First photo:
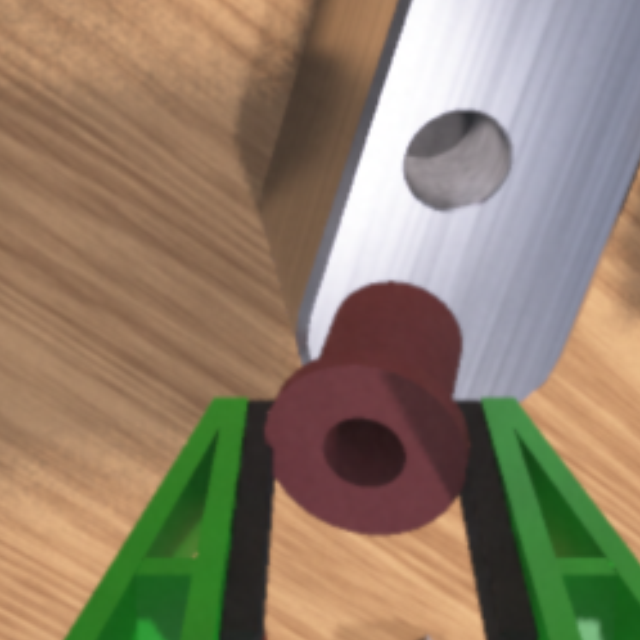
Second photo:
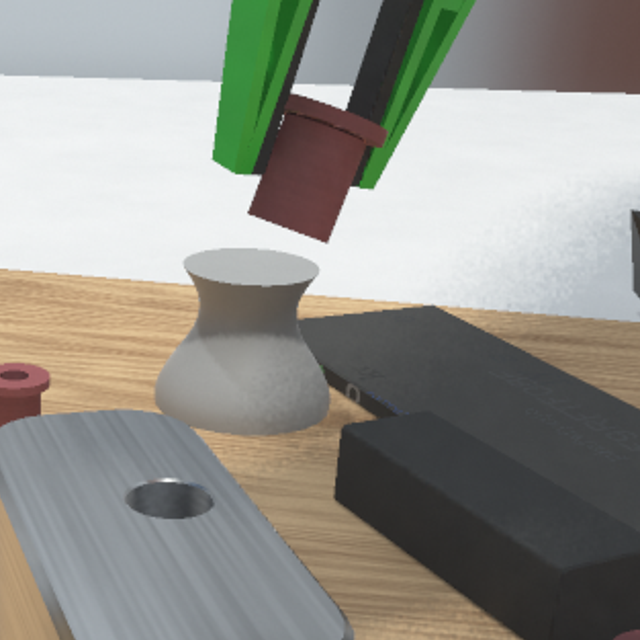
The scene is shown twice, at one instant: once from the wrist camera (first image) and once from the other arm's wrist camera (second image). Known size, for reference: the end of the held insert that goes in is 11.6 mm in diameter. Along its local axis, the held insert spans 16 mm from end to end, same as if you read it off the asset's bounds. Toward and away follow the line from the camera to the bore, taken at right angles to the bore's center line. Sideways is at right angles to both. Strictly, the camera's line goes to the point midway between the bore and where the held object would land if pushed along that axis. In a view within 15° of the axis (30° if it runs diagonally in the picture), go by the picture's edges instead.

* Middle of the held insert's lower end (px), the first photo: (396, 338)
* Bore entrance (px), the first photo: (458, 161)
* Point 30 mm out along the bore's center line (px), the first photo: (542, 296)
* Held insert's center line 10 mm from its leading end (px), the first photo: (377, 406)
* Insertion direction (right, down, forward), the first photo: [-0.18, -0.39, 0.90]
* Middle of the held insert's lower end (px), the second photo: (287, 228)
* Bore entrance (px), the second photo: (169, 498)
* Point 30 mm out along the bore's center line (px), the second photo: (179, 294)
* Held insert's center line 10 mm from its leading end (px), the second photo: (315, 156)
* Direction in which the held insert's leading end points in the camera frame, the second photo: [-0.34, 0.91, 0.23]
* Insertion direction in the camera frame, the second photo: [-0.02, 0.90, 0.43]
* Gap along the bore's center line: 37.4 mm
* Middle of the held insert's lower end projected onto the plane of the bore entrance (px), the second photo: (266, 480)
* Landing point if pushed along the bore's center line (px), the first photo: (322, 157)

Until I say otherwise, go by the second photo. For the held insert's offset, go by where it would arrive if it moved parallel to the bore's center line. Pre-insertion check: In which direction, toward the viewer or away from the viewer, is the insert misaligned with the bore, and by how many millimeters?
Away from the viewer, 8.1 mm

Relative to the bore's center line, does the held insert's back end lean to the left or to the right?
Right

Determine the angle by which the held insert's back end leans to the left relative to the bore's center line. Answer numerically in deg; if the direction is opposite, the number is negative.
-17

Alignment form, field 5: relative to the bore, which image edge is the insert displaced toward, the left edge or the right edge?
Right edge

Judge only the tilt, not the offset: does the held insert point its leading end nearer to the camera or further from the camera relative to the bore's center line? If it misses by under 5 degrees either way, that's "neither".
Nearer

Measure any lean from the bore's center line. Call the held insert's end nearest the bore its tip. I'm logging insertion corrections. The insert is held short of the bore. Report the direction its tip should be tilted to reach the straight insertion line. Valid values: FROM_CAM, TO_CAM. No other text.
FROM_CAM
